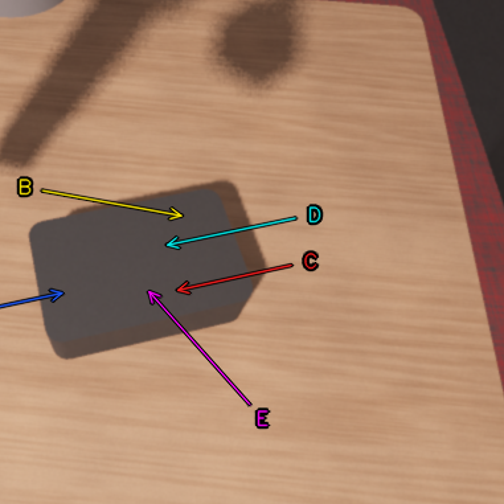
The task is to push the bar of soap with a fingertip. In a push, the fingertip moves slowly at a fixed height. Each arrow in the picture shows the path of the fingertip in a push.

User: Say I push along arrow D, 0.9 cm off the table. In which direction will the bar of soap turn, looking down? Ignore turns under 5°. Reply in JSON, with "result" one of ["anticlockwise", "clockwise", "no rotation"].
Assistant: {"result": "anticlockwise"}
